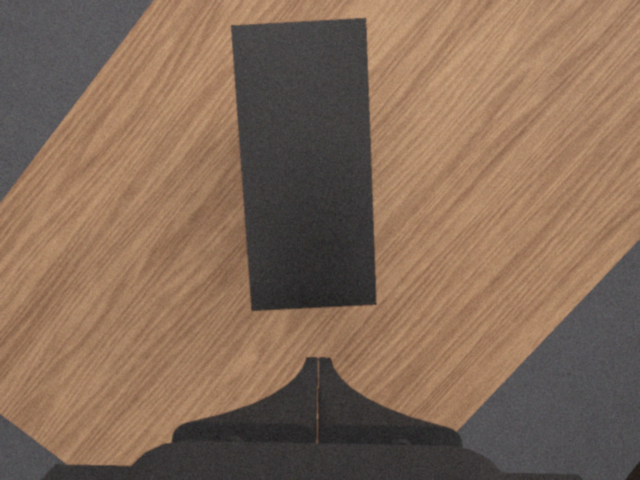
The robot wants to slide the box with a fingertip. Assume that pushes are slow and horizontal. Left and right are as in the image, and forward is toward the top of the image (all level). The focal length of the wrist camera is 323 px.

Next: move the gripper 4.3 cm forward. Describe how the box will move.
It slides along with almost no turn.

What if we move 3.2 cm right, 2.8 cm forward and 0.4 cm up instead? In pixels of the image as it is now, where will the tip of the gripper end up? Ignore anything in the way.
(398, 298)

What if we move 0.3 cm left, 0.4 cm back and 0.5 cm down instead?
(312, 365)

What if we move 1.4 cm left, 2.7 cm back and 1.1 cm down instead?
(289, 405)

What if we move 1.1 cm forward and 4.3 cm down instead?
(319, 306)

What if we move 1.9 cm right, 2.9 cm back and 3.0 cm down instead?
(355, 388)

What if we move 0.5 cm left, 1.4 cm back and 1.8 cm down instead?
(307, 372)

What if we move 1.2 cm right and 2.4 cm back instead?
(345, 415)

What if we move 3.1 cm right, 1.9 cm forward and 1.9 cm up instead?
(404, 335)
